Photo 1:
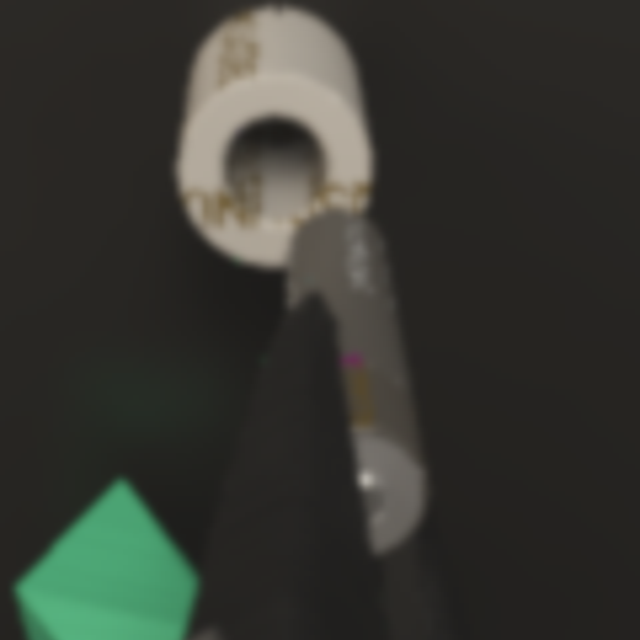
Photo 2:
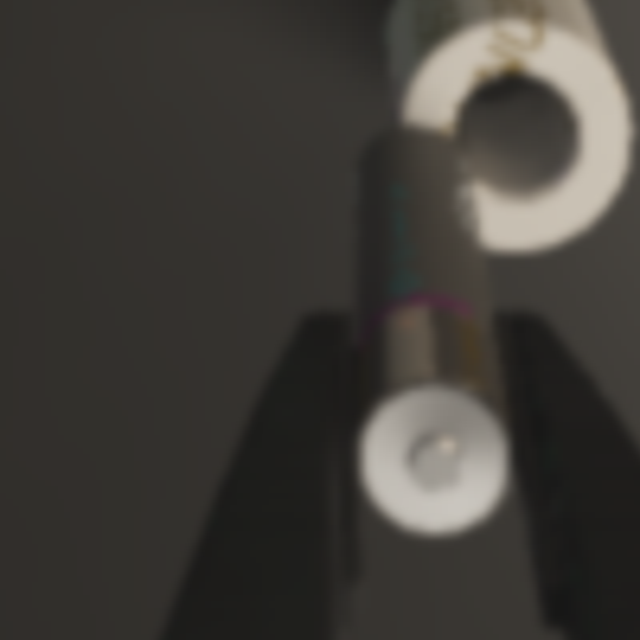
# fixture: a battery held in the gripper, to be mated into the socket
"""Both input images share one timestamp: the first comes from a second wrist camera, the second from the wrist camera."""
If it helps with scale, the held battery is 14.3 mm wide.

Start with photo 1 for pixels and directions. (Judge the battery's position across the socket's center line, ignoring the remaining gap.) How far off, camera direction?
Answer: 10.3 mm too far from the camera.
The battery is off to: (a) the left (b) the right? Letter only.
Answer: b
